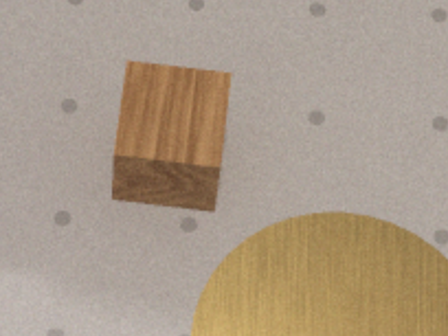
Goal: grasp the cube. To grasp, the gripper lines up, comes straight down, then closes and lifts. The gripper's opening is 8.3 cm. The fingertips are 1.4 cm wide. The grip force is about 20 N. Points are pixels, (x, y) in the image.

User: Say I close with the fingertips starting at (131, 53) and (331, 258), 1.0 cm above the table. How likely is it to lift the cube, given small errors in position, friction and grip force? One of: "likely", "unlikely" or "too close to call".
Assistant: unlikely
